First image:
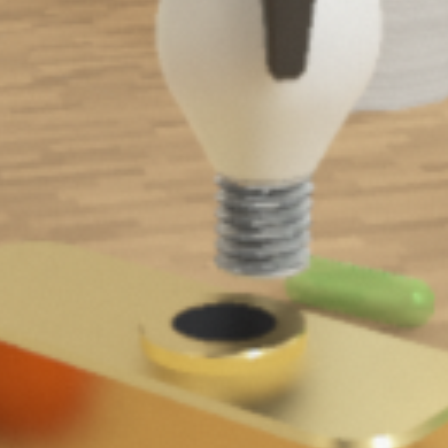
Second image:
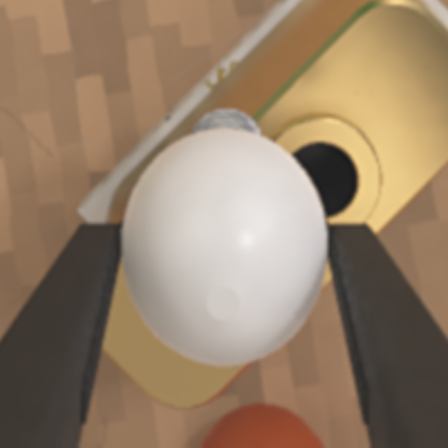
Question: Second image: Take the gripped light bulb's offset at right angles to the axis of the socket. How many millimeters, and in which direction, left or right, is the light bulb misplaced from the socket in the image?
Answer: 20 mm, left
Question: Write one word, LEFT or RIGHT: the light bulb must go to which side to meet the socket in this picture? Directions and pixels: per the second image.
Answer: RIGHT
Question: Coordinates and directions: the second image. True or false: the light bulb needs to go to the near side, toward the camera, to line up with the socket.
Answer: False
